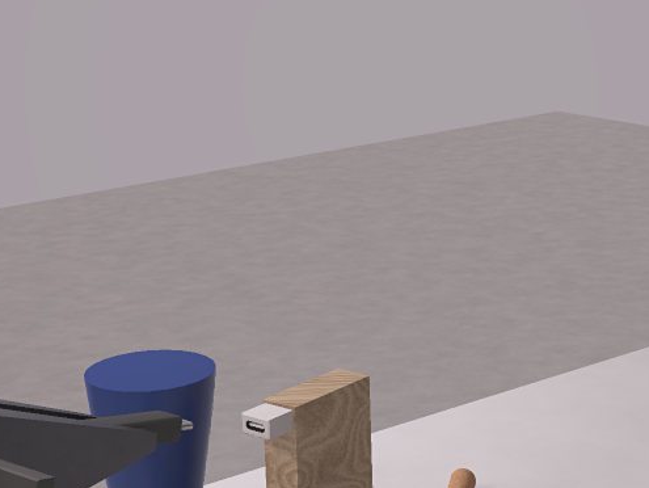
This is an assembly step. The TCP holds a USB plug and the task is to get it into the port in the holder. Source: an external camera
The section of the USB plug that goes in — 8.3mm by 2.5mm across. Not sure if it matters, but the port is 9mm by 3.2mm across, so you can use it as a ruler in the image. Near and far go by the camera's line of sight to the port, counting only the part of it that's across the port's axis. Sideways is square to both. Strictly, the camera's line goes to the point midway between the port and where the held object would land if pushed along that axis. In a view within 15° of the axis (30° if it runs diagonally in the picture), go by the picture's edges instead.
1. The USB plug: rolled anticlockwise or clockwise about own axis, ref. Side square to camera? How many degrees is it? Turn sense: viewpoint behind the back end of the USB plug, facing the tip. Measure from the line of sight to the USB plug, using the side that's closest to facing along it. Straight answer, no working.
17 degrees clockwise

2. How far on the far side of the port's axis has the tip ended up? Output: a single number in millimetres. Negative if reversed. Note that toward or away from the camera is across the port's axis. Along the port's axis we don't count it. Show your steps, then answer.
Tip at (184, 423), port at (255, 426)
Gap along the axis ≈ 33.6 mm
Pushed straight in, it lands at (255, 394)
Its miss has a component of 11.5 px nearer to the camera
Scale that way ≈ 2.01 px/mm
Offset = 11.5 / 2.01 = 5.7 mm
So: -5.7
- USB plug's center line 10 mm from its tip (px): (162, 426)
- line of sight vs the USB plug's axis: 45 degrees
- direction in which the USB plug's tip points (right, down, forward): [0.60, 0.07, 0.80]
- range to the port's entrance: 58.8 cm
